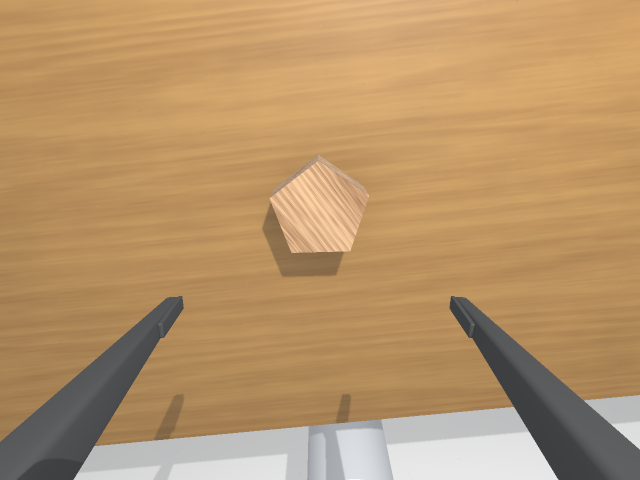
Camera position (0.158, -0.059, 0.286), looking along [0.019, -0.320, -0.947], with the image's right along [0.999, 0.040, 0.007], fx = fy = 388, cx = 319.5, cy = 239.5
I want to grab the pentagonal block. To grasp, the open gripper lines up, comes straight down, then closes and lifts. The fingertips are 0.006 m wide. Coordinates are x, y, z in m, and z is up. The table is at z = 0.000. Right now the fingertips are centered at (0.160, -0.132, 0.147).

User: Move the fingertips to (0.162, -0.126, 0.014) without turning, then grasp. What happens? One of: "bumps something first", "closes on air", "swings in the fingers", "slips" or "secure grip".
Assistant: secure grip

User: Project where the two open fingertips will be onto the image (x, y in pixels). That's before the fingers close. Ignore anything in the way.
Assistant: (245, 206) and (393, 206)
